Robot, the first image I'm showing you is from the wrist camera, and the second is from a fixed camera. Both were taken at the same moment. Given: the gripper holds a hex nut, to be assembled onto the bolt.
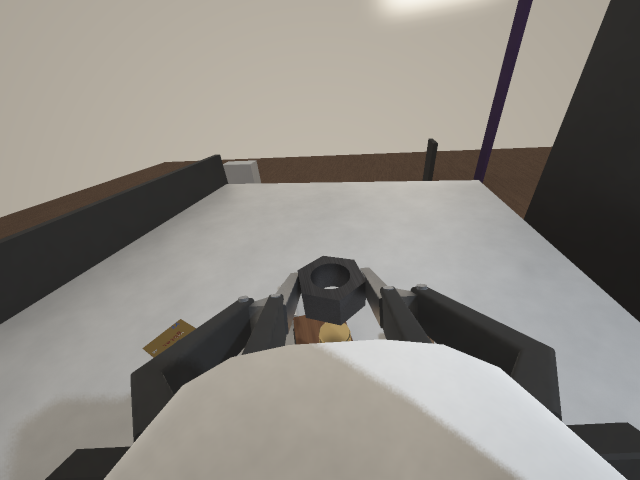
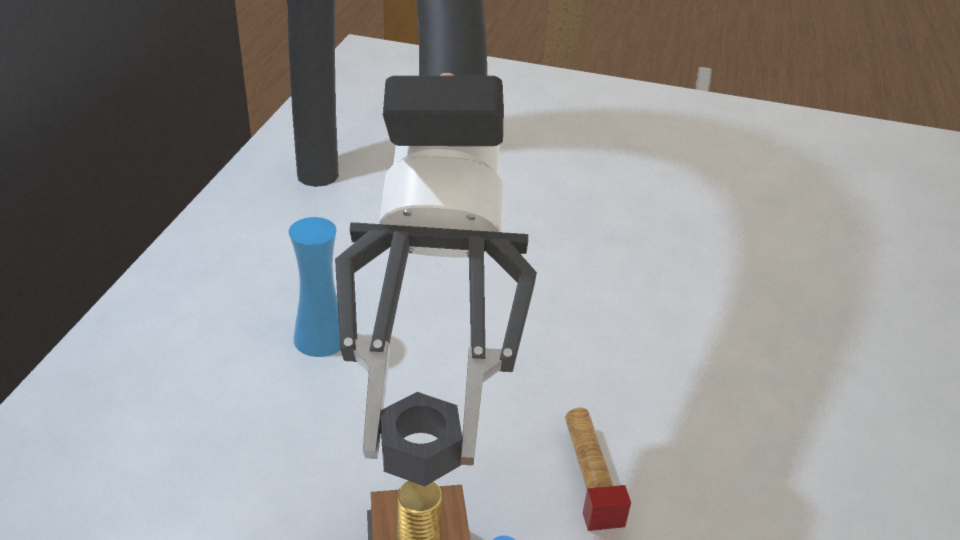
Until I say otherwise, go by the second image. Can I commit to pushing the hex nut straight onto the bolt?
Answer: Yes. It's lined up and straight, so slide it straight on.
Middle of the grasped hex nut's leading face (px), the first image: x=332, y=299
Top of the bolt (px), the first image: x=334, y=332
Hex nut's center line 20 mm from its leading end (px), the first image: x=330, y=275
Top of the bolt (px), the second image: x=419, y=494
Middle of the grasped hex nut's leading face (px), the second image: x=420, y=451
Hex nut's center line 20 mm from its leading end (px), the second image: x=421, y=424
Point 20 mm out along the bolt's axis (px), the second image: x=420, y=469
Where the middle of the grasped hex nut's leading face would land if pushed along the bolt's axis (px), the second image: x=419, y=493
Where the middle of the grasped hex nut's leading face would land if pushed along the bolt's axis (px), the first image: x=334, y=332
